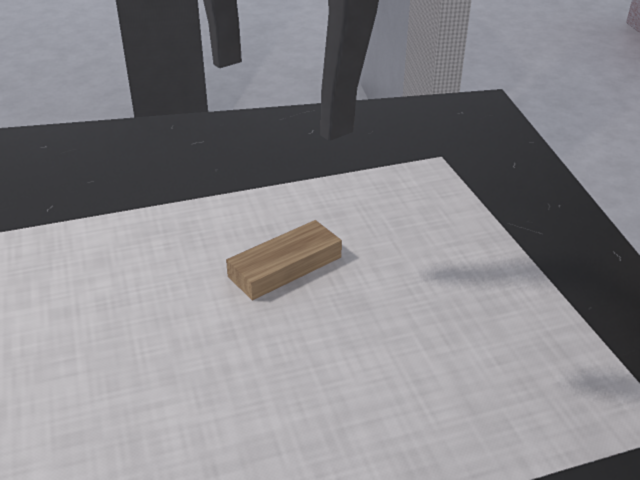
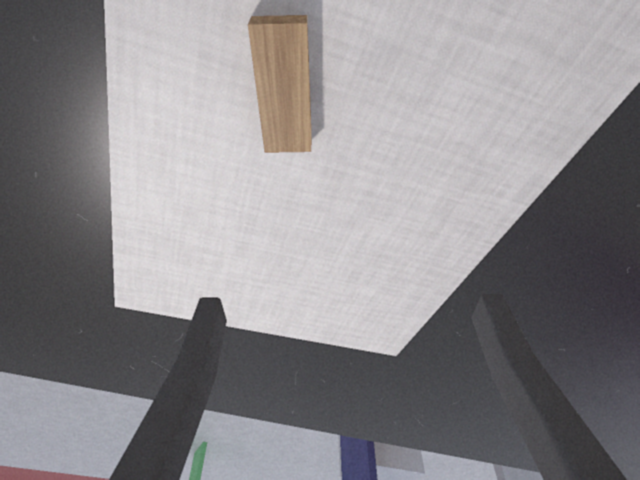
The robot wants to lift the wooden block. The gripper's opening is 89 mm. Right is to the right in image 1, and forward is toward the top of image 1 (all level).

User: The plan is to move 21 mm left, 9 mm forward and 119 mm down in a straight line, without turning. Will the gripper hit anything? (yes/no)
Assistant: no
